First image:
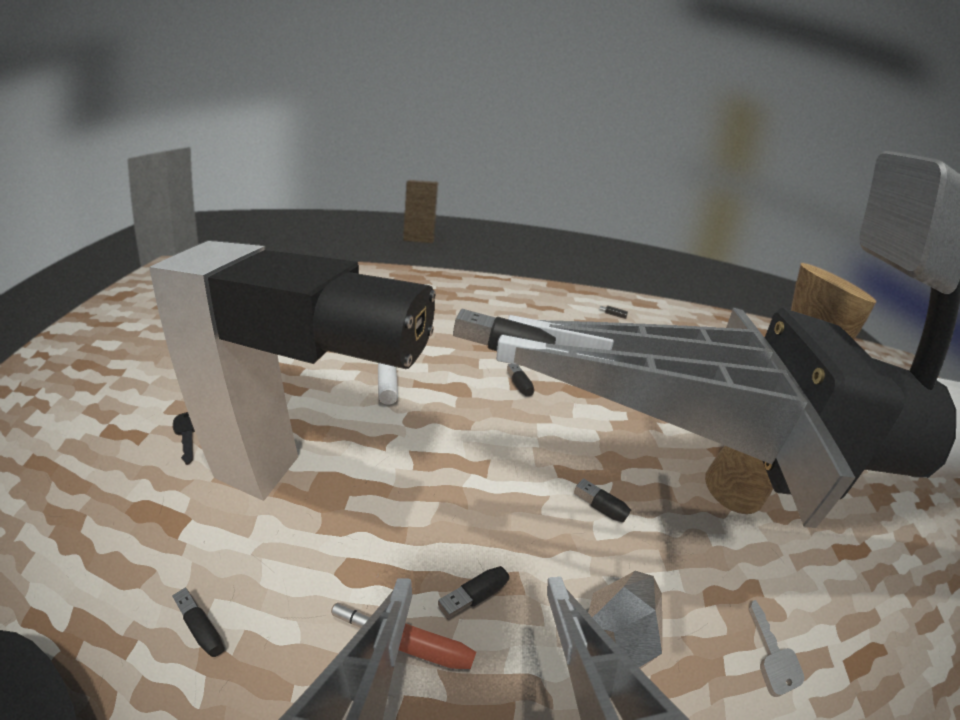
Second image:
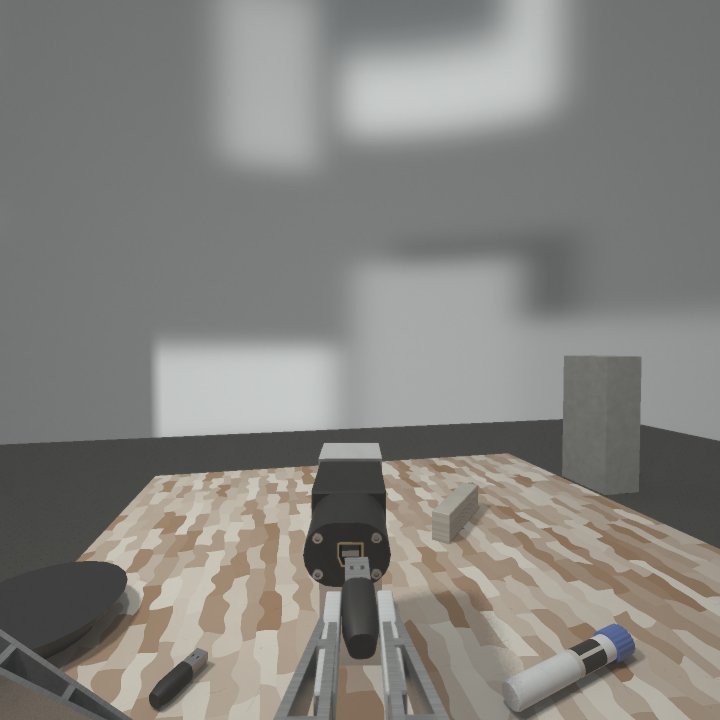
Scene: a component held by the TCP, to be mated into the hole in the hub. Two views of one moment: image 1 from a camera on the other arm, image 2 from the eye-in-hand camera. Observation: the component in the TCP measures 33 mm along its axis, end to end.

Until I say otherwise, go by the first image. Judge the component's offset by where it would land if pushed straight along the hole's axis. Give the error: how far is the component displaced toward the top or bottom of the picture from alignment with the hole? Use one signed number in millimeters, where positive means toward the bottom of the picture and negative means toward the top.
-3 mm
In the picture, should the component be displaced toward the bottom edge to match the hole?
Yes
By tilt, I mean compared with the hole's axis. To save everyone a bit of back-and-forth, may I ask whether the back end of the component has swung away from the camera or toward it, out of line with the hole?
Away
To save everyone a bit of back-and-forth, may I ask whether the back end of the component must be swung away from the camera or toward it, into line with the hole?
Toward
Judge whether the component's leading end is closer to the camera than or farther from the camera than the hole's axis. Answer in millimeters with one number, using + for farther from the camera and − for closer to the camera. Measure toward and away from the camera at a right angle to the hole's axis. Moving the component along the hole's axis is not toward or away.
+1
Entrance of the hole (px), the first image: (420, 324)
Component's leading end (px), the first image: (456, 322)
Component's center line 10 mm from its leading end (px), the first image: (485, 330)
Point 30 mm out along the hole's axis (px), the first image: (509, 342)
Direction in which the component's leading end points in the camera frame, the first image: [-0.96, -0.27, 0.05]
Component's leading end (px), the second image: (356, 566)
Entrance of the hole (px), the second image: (350, 554)
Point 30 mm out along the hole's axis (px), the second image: (348, 607)
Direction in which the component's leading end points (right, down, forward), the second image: [-0.05, -0.13, 0.99]
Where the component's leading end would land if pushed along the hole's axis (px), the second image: (356, 549)
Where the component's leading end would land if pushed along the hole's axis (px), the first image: (423, 316)
